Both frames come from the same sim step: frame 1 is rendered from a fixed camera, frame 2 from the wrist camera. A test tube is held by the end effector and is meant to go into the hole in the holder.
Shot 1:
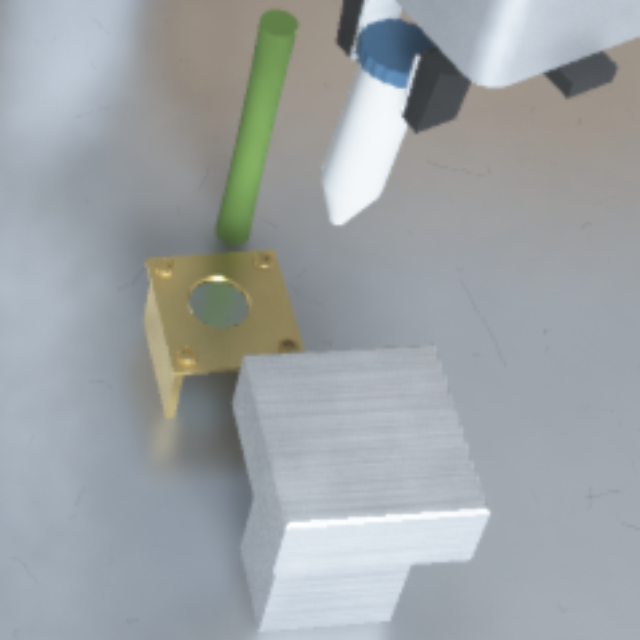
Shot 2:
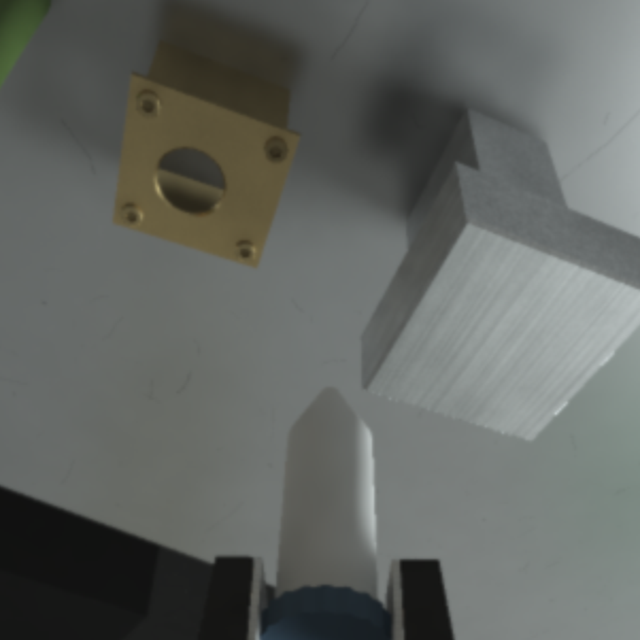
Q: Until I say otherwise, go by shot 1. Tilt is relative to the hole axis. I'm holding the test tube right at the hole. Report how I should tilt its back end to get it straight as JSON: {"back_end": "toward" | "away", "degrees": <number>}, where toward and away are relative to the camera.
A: {"back_end": "toward", "degrees": 4}
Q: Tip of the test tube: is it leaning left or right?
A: Left.
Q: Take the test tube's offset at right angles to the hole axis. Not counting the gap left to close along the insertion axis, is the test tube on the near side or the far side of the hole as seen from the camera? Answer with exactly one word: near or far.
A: near
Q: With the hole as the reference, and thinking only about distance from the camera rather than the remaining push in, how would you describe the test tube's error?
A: Closer to the camera than the target
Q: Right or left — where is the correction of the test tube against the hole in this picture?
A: Left
